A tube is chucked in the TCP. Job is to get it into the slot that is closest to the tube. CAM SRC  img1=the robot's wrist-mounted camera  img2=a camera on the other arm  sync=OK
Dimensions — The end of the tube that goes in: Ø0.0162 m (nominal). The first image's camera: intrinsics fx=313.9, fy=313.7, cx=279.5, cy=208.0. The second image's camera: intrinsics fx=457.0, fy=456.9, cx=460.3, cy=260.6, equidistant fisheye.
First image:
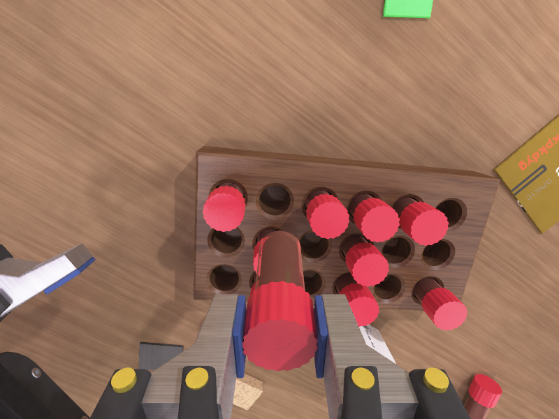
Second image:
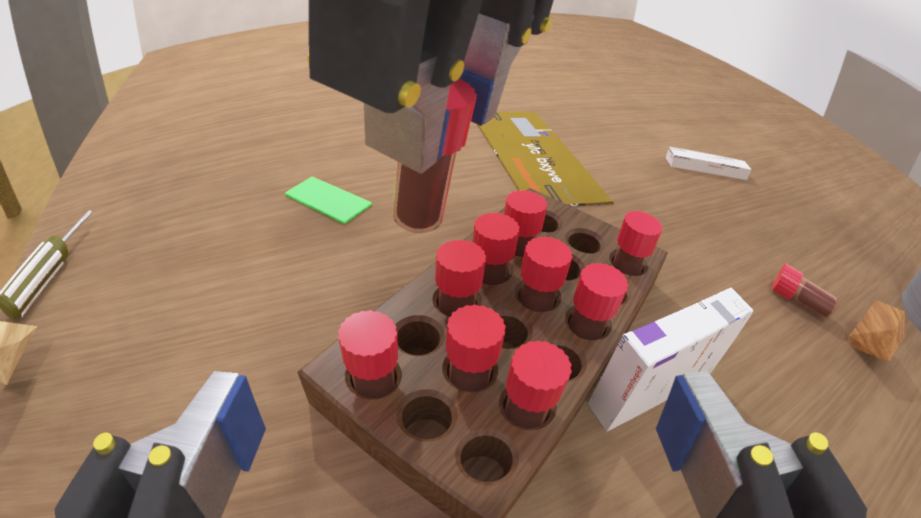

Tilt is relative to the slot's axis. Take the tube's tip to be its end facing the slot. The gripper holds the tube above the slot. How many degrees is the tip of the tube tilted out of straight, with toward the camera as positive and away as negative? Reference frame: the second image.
-8°
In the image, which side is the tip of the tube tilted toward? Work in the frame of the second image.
Left
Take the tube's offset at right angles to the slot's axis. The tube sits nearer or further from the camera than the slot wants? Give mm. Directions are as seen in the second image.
Nearer, 1 mm.
